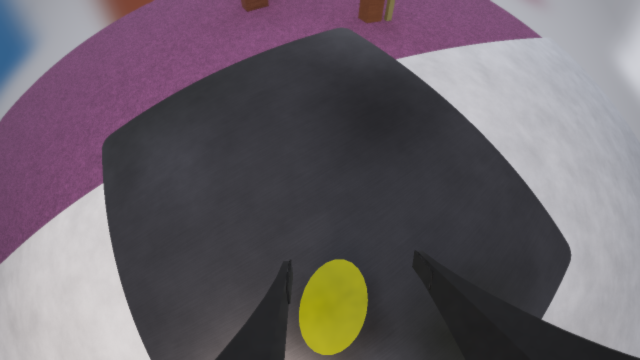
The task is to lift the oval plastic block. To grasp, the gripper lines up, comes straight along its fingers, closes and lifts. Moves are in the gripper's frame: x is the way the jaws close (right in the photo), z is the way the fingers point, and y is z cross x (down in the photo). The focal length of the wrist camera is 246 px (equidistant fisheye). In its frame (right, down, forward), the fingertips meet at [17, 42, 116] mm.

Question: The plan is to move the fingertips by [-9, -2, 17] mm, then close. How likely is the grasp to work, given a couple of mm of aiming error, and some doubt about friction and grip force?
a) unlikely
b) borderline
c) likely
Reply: a
